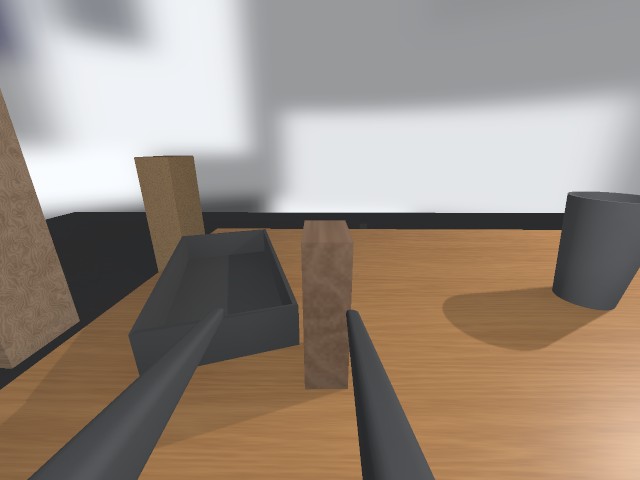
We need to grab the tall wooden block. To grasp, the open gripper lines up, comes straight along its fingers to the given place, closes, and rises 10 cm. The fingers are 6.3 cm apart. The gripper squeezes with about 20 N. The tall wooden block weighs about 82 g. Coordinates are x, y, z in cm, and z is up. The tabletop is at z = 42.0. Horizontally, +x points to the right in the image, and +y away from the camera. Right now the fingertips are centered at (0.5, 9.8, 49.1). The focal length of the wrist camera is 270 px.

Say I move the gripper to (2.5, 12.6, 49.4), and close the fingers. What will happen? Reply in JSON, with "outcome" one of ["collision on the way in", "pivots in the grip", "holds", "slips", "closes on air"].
{"outcome": "holds"}

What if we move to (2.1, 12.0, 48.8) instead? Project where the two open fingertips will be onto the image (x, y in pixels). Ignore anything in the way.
(263, 296) and (369, 297)

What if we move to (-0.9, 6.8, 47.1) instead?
(173, 391) and (317, 394)

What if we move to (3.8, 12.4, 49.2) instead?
(292, 287) and (396, 288)

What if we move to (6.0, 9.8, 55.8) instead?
(329, 181) and (475, 181)

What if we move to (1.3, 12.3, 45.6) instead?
(255, 336) and (353, 338)

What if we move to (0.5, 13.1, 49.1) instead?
(241, 282) and (341, 283)
